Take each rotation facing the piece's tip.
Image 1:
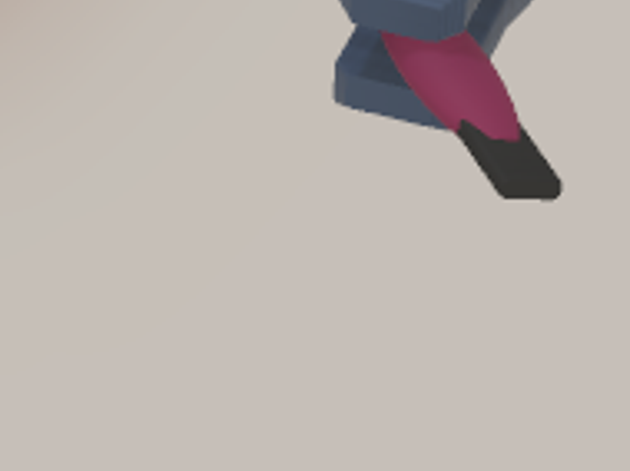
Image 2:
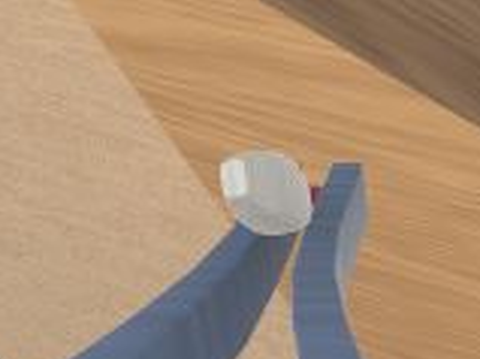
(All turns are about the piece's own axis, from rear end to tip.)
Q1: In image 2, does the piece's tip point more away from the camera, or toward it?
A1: Away

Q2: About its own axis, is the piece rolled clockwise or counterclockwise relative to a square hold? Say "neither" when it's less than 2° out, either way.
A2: Clockwise
